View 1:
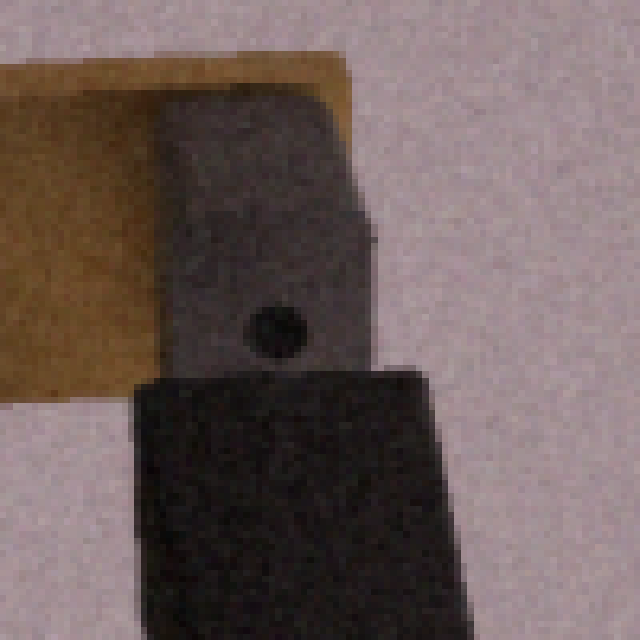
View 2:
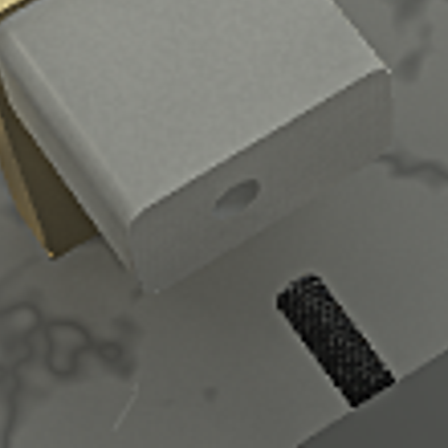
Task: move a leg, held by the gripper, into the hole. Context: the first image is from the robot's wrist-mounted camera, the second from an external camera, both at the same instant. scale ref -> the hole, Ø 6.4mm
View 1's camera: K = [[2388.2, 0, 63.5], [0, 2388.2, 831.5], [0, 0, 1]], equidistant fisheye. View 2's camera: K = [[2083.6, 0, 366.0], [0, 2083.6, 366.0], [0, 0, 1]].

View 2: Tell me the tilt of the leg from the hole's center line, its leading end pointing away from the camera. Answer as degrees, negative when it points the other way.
0.0
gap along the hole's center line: 12.0 mm
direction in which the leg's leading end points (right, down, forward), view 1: [-0.03, -0.63, 0.77]
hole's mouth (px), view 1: (276, 333)
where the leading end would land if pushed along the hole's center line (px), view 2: (238, 212)
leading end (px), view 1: (258, 392)
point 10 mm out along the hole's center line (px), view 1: (287, 381)
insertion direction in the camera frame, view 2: [-0.57, -0.75, 0.34]
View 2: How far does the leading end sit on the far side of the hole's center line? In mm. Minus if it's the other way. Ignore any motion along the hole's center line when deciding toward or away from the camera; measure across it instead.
+3.0
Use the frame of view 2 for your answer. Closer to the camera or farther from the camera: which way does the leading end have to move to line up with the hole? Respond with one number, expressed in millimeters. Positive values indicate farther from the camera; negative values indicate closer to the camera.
-3.0
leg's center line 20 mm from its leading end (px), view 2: (397, 425)
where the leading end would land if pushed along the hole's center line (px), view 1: (246, 335)
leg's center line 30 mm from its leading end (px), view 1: (292, 561)
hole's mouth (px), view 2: (236, 199)
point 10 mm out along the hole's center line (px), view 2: (285, 264)
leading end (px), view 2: (296, 289)
